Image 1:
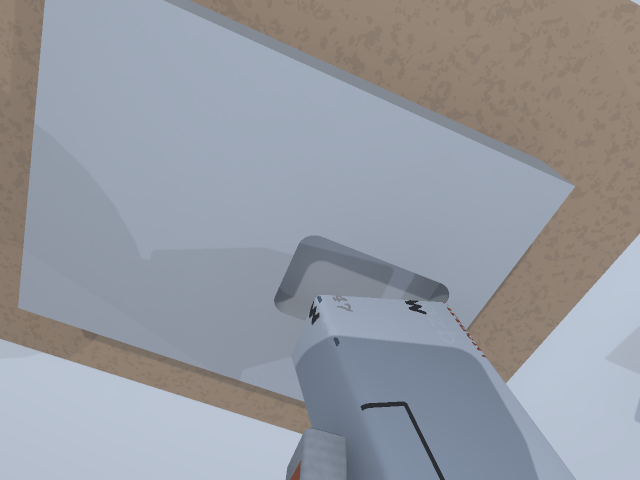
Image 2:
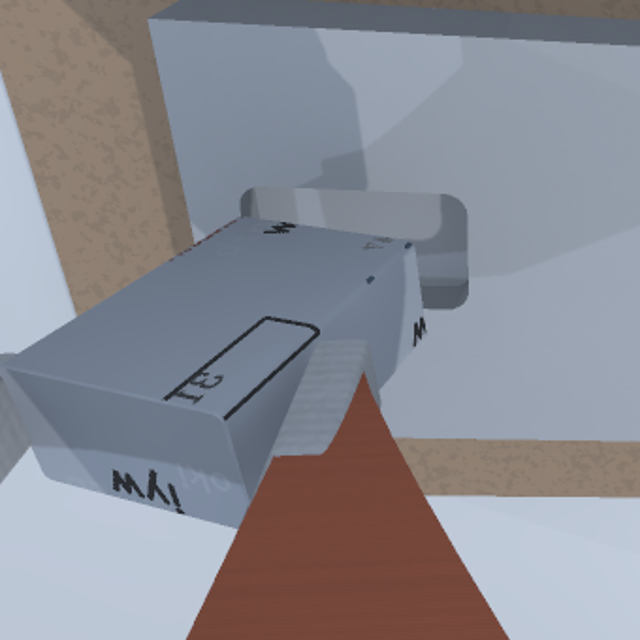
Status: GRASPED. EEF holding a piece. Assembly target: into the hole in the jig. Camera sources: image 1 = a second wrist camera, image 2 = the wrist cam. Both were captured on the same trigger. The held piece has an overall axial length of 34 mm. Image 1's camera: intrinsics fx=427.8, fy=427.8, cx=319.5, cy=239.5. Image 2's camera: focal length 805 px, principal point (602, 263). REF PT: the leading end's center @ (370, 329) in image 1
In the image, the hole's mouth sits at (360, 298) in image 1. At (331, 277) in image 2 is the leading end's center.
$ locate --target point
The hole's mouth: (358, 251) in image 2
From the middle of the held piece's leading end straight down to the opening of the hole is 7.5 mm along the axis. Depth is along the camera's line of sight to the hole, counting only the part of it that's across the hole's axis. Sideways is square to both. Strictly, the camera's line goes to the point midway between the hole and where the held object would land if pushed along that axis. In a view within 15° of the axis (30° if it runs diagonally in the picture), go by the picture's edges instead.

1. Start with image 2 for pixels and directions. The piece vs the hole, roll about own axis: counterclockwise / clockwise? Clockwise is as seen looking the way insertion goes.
counterclockwise
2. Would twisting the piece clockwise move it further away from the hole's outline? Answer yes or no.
No
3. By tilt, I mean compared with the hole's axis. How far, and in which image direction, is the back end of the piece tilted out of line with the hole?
18° to the left
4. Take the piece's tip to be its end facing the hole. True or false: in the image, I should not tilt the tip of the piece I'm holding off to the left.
False
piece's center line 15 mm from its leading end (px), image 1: (408, 403)
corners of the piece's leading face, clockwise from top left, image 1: (315, 293), (448, 301), (414, 357), (289, 357)
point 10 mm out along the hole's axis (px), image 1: (362, 334)
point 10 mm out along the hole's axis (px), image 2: (342, 289)
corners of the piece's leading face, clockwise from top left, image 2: (235, 214), (414, 240), (428, 340), (259, 309)
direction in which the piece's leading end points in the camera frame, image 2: [0.29, -0.46, 0.84]
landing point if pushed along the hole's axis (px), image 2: (344, 249)
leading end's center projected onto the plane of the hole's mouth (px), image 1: (368, 303)
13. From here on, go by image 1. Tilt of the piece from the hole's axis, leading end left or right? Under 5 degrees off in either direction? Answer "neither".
left
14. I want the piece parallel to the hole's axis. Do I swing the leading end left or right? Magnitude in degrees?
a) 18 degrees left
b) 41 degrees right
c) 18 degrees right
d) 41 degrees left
c
